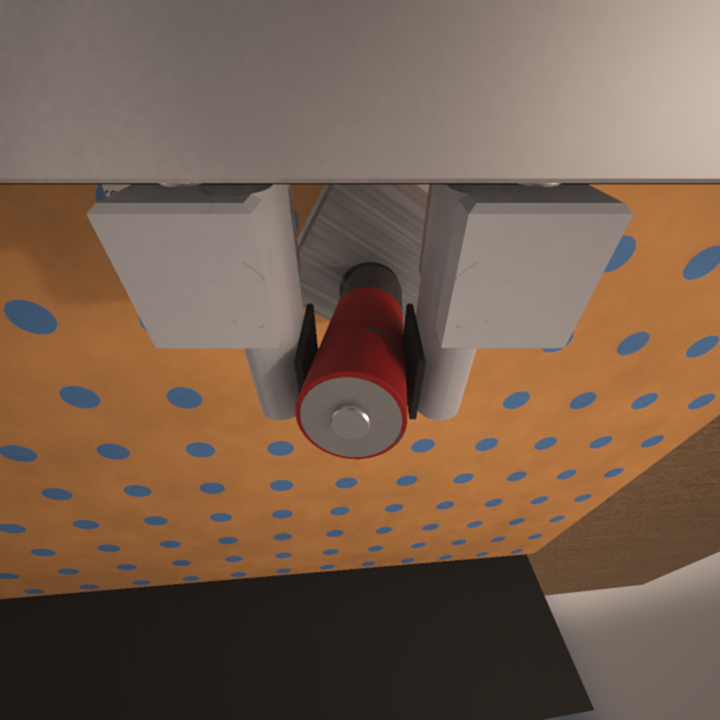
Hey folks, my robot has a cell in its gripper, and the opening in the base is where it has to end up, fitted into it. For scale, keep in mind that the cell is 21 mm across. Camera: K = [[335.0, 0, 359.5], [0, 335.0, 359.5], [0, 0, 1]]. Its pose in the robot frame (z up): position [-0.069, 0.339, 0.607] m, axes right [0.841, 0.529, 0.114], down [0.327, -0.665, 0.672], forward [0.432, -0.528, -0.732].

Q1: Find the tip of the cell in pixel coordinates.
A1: (372, 294)
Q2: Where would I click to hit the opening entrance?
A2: (369, 290)
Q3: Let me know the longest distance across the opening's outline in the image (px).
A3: 60 px
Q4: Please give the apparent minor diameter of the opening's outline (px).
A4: 55 px
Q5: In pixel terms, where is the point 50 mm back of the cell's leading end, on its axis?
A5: (360, 364)
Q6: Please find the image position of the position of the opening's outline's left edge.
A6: (339, 292)
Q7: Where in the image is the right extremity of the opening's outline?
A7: (399, 288)
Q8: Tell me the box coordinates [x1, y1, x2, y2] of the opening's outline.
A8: [339, 261, 399, 316]
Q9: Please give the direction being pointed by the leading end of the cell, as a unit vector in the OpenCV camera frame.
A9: [0.09, -0.50, 0.86]
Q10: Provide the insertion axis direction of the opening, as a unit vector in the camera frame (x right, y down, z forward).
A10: [0.00, -0.62, 0.78]
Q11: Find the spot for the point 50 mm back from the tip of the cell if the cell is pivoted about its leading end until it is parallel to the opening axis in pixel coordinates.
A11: (379, 388)
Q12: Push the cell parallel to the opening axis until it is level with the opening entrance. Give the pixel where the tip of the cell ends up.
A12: (372, 291)
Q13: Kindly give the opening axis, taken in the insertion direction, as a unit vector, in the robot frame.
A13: [0.13, 0.00, -0.99]
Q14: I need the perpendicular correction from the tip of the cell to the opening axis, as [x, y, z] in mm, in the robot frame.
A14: [-1.2, -0.3, -0.2]
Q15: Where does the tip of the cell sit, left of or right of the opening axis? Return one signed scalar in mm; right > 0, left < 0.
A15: 1.1
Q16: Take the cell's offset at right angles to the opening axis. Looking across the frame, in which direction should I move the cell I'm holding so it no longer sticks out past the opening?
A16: To the left.
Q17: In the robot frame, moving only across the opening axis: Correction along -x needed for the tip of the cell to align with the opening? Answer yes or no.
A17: yes
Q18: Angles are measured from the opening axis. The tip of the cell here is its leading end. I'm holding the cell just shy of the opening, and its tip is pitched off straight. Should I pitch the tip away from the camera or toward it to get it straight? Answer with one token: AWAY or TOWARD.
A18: TOWARD
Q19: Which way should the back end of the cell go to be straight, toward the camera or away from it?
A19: Away from the camera, by 9°.
